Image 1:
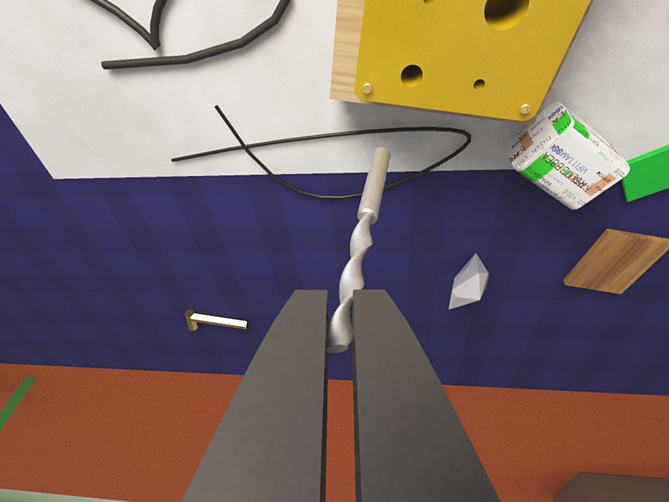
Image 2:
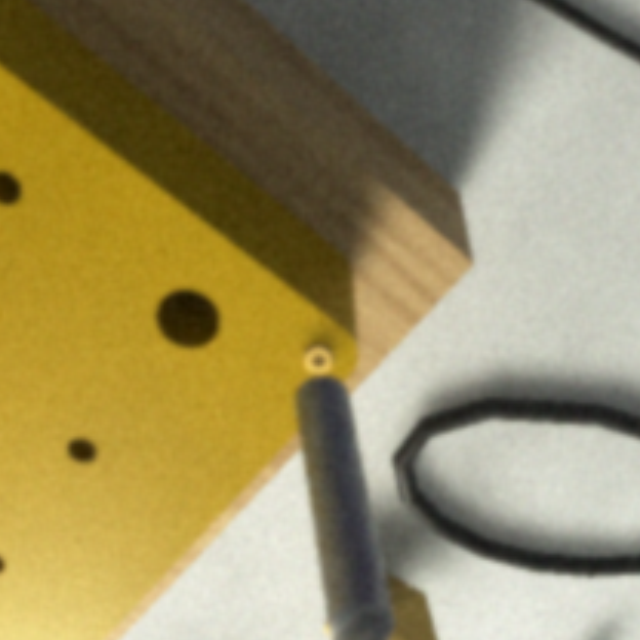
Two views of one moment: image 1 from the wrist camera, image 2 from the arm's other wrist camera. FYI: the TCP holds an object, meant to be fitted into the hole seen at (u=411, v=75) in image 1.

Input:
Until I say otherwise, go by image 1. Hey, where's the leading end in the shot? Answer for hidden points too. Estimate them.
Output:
(382, 153)

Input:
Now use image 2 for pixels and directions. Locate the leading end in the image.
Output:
(321, 395)

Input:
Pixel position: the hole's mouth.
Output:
(188, 319)

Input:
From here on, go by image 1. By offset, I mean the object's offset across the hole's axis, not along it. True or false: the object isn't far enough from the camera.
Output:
False

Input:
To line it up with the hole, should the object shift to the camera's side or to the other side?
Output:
the camera's side

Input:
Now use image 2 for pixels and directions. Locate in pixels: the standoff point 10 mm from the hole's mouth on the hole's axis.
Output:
(183, 357)

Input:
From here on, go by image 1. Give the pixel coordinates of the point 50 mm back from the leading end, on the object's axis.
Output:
(361, 243)

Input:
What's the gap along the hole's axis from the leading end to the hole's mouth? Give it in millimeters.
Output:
32.4 mm

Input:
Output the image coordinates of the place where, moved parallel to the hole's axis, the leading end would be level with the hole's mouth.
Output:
(383, 114)

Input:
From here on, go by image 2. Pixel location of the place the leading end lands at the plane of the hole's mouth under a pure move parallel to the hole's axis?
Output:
(318, 262)

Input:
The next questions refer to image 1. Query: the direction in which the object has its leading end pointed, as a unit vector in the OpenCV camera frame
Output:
[0.21, -0.70, 0.69]

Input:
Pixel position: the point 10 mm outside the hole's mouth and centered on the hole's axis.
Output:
(412, 85)

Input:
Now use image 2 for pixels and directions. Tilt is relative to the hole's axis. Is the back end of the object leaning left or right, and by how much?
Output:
Right, 5°

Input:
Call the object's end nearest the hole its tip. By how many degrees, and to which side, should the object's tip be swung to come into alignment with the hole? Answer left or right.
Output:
5 degrees, right
